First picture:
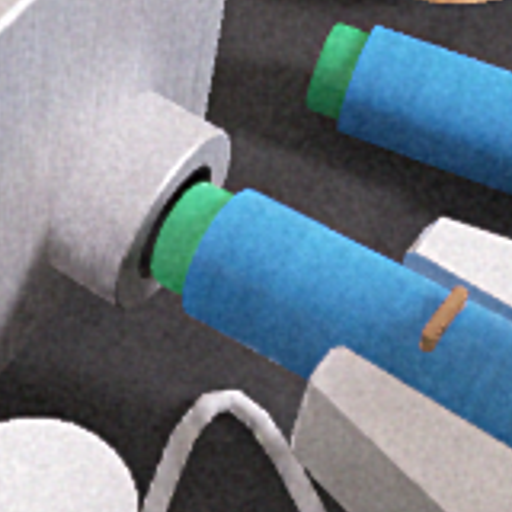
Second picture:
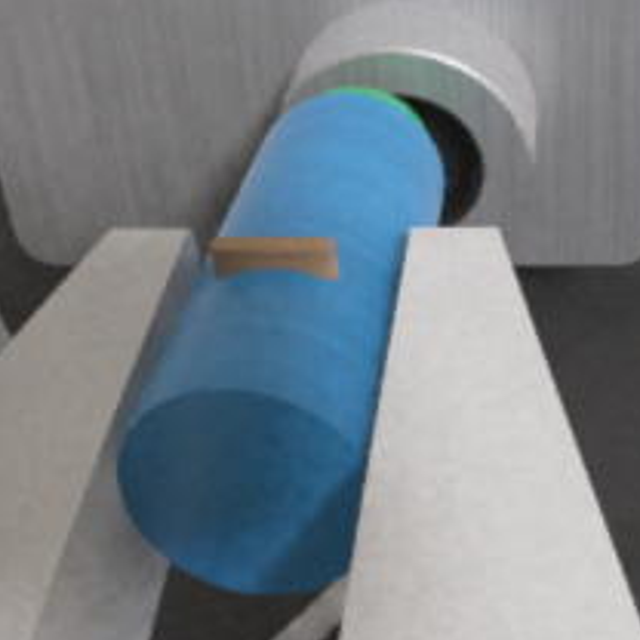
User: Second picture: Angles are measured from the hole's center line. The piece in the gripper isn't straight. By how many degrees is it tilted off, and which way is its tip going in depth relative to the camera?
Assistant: 5°, tip away from the camera
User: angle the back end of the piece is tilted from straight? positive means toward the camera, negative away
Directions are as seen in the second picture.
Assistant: +5°
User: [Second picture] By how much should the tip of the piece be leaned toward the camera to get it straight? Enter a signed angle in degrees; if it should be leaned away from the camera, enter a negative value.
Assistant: 5°
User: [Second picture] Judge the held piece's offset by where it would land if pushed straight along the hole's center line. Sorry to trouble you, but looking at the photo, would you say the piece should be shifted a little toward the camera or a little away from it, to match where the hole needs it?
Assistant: away
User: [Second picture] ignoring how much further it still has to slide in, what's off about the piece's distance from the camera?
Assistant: it's too close
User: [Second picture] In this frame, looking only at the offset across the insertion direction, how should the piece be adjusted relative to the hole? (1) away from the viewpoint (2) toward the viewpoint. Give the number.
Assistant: 1
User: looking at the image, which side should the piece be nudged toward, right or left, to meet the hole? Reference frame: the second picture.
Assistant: right
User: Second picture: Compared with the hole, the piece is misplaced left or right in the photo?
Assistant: Left
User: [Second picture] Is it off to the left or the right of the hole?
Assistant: left
